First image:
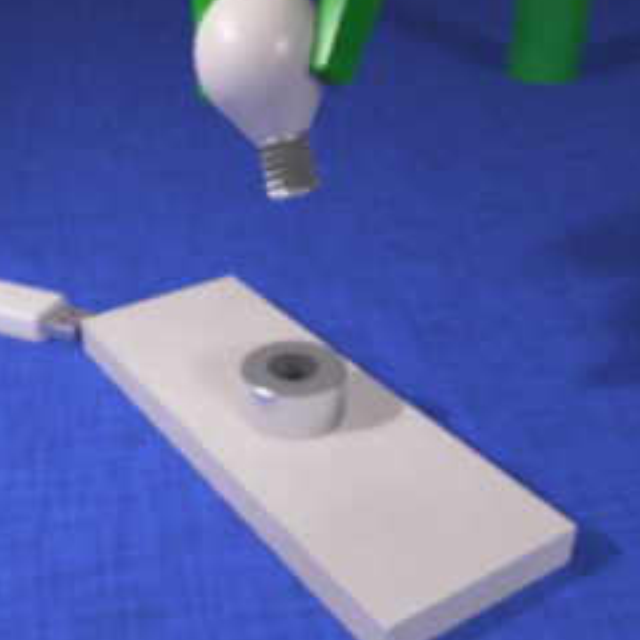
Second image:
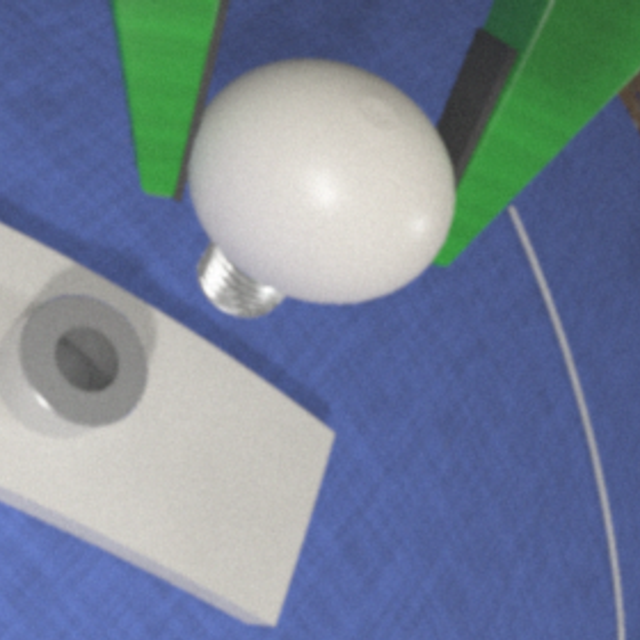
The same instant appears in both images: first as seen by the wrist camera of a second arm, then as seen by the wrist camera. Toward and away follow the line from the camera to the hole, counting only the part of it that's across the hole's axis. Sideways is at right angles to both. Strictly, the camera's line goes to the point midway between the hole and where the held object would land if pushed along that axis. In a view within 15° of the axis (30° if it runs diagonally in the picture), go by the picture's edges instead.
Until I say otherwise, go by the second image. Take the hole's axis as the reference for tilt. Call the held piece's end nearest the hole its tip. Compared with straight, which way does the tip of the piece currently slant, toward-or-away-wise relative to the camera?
Away from the camera
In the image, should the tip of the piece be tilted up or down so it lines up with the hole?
up
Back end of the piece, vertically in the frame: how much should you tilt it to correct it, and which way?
13.0°, down
